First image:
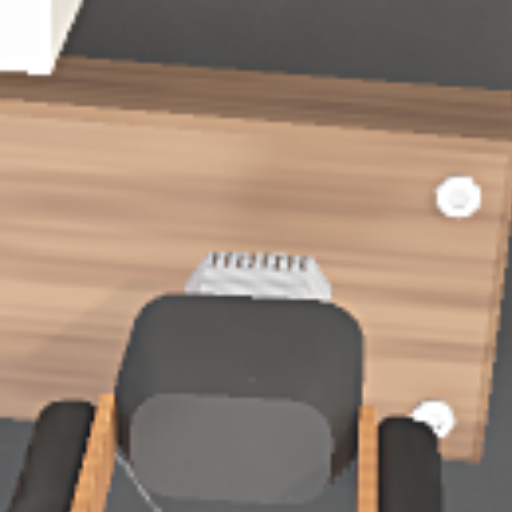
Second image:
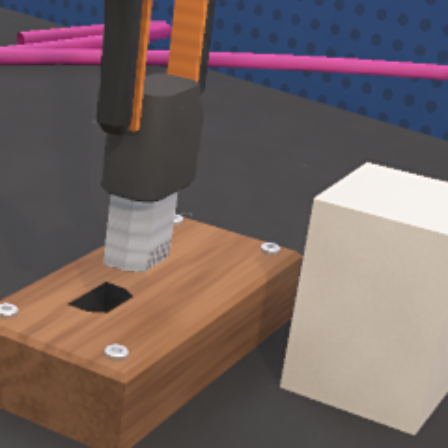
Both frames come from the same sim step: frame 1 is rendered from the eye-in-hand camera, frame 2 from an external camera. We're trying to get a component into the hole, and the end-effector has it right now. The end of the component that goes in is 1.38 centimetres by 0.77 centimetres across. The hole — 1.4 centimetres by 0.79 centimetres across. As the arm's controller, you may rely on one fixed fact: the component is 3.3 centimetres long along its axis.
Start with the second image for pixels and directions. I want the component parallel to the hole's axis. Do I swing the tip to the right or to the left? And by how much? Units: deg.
Right, 1 deg
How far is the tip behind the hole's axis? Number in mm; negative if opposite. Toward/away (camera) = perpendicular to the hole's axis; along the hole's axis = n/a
-3
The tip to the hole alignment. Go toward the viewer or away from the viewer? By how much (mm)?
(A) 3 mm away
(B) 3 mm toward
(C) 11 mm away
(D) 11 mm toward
A
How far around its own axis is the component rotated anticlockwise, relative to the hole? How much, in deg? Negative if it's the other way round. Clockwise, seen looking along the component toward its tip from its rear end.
3
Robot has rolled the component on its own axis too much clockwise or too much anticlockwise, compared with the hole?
anticlockwise
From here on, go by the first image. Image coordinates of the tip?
(259, 290)
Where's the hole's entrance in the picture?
(262, 310)
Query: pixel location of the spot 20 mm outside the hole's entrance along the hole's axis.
(252, 398)
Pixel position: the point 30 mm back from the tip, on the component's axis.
(233, 431)
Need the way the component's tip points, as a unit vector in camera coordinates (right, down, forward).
[0.15, -0.35, 0.92]
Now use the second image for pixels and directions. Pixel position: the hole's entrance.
(103, 298)
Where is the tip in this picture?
(139, 259)
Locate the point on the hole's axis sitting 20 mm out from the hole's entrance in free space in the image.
(112, 202)
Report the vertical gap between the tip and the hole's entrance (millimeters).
10 mm
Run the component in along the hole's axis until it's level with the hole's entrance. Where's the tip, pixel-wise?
(133, 308)
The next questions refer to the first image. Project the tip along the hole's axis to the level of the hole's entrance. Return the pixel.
(264, 248)
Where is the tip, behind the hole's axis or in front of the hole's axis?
In front
